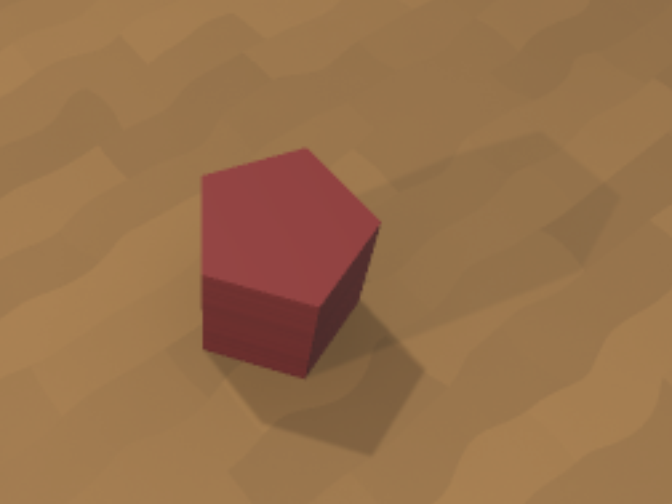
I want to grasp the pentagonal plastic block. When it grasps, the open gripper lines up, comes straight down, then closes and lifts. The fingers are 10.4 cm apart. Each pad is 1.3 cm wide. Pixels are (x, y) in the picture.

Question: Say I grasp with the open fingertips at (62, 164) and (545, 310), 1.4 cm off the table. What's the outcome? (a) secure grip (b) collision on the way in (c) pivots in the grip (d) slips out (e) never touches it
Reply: a
